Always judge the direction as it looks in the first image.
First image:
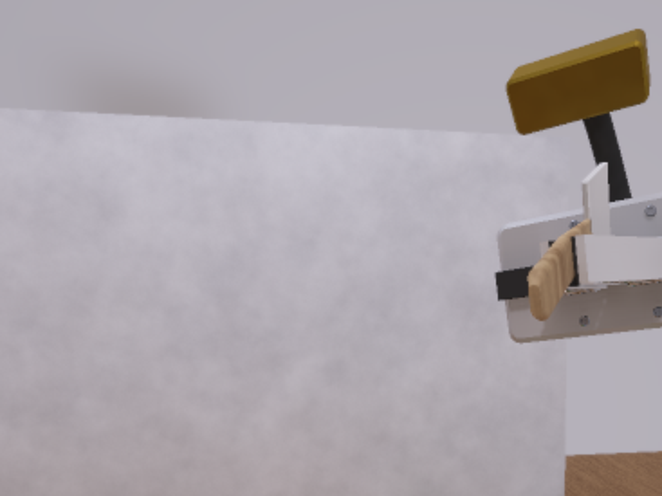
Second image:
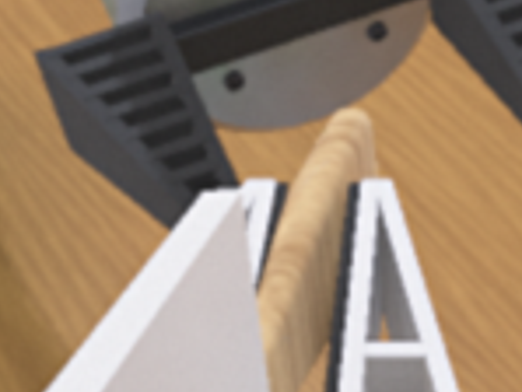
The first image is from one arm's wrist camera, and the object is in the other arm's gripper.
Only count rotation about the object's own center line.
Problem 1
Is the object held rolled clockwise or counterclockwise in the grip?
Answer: clockwise
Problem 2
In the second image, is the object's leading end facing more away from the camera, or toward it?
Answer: away
